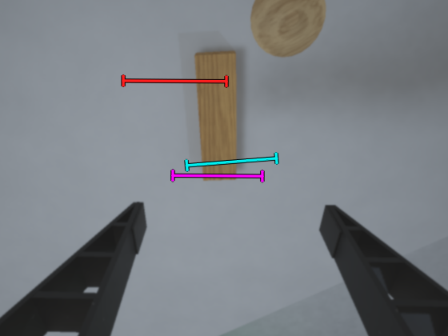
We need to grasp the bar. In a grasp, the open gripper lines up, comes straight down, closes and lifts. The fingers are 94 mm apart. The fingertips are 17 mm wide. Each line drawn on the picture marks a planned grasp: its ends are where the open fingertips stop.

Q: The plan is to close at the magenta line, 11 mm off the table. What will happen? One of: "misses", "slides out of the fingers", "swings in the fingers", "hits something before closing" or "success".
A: success
